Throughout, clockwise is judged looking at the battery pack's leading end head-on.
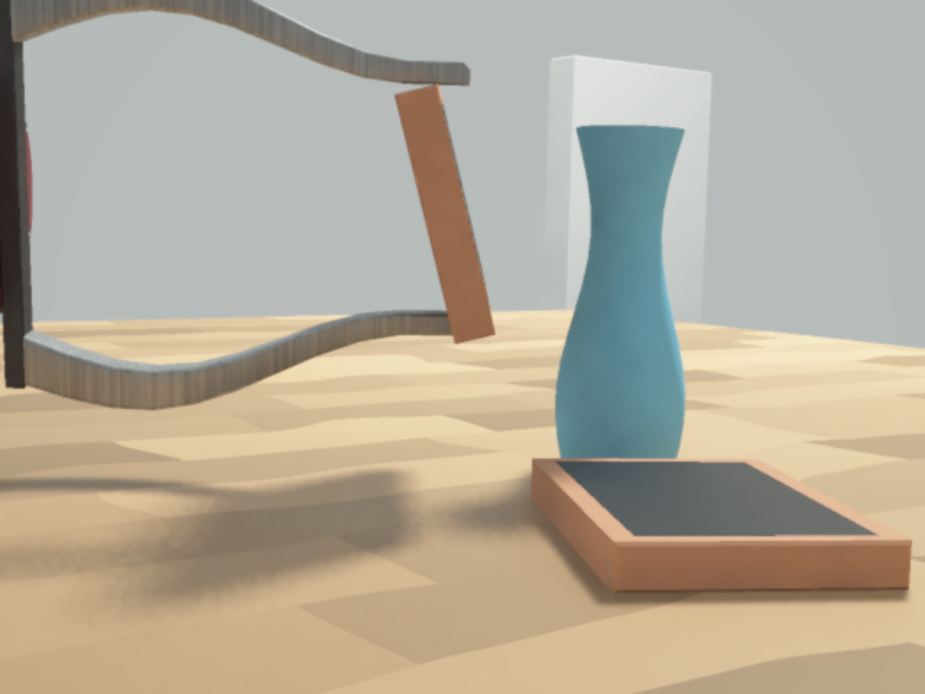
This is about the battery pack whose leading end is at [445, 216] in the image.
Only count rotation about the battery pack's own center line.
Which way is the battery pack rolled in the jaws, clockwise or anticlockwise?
anticlockwise
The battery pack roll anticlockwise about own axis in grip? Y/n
yes
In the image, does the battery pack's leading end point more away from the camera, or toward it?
toward
